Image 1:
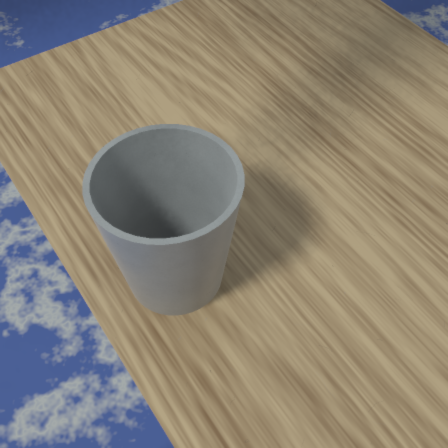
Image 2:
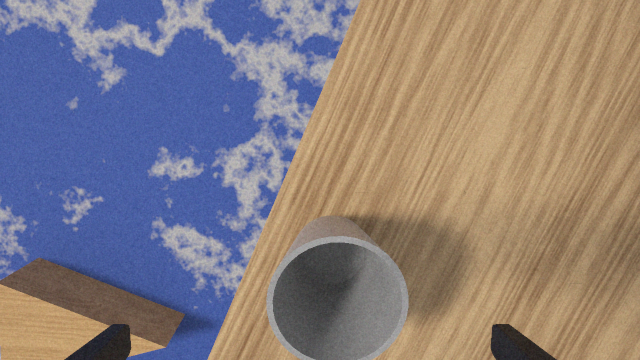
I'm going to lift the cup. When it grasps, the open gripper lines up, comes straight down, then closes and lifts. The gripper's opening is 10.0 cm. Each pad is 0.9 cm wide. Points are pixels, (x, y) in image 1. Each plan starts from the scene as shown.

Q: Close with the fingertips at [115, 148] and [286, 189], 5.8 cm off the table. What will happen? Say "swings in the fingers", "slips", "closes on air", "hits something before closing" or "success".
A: slips

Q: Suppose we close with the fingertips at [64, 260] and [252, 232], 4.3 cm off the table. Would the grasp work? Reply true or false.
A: true

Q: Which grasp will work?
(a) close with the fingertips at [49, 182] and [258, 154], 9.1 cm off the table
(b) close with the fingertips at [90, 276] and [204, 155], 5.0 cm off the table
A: (b)

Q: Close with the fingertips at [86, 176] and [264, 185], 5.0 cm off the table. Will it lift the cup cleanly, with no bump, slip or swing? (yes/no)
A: no

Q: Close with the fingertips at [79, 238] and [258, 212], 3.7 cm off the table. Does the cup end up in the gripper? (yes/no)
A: yes

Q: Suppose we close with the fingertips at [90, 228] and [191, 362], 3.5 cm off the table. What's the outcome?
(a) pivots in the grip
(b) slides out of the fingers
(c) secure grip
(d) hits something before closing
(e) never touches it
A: b
